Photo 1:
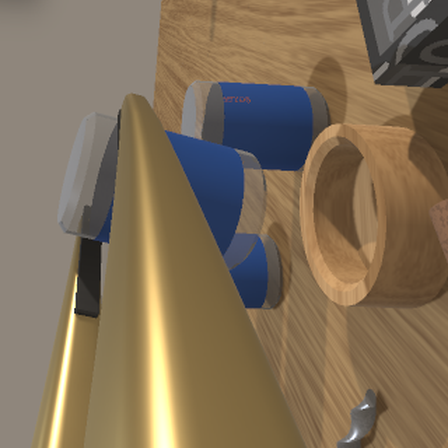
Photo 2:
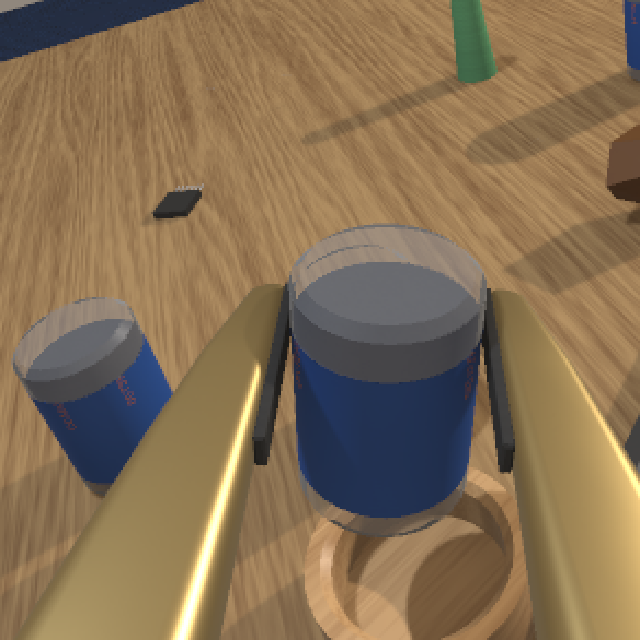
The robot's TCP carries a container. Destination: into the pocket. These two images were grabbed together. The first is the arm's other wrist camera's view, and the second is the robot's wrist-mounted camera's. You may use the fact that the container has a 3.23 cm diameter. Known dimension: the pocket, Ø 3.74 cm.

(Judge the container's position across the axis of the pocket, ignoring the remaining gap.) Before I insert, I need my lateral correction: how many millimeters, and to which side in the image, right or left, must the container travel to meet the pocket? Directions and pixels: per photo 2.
1.3 mm, right
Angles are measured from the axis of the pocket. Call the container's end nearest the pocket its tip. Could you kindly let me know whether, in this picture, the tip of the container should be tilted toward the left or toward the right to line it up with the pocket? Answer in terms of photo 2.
The tip should be tilted toward the right.
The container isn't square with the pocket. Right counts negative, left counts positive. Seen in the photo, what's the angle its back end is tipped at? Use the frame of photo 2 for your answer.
-13°
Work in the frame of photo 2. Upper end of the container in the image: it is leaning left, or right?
right
